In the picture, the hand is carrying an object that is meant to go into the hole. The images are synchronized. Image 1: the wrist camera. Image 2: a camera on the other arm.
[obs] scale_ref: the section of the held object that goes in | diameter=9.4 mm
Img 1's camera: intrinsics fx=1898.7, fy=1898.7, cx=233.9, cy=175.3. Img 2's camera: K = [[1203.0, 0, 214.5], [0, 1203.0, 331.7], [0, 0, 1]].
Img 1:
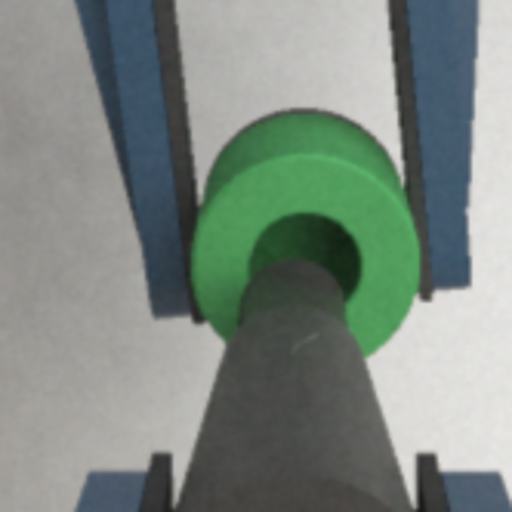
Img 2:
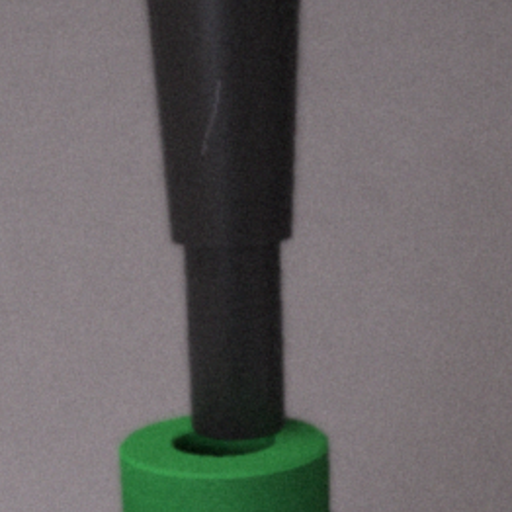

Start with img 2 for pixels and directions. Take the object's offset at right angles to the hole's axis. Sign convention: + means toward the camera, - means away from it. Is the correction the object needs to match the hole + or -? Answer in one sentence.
The correction is +.

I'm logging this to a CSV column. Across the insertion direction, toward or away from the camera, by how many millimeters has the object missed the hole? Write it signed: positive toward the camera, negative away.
-3.6

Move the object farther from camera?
No

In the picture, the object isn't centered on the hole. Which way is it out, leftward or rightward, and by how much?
Rightward, 1.5 mm

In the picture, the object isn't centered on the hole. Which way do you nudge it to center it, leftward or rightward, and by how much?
Leftward, 1.5 mm

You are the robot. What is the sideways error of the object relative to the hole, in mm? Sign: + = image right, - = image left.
+1.5 mm
